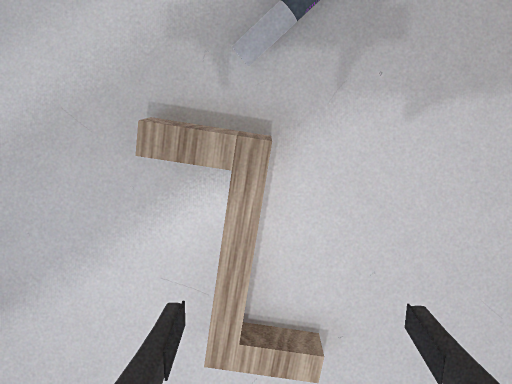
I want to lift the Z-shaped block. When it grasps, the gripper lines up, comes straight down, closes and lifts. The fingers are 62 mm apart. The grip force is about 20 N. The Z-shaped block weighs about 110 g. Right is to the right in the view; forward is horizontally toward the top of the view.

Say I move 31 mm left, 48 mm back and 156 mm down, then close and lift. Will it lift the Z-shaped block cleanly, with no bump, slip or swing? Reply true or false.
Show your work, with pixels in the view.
Open fingertips: [183, 254] and [274, 255]
Their height above the table: 20 mm
Way in: clear.
The fingers overlap it by 9 mm from their tips.
Width at the pads: 22 mm
Once gripped, the pads press on it about 5° from head-on.
Weight: about 110 g
Center of mass: [236, 253], 1 mm horizontally from the middle of where it's gripped
The pads can hold that.
Answer: true

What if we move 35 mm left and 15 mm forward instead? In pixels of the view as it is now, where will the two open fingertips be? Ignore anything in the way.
[55, 262] and [281, 264]

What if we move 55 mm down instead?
[209, 242] and [360, 244]

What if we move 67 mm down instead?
[212, 232] and [353, 233]

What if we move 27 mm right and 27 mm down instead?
[278, 272] and [459, 274]
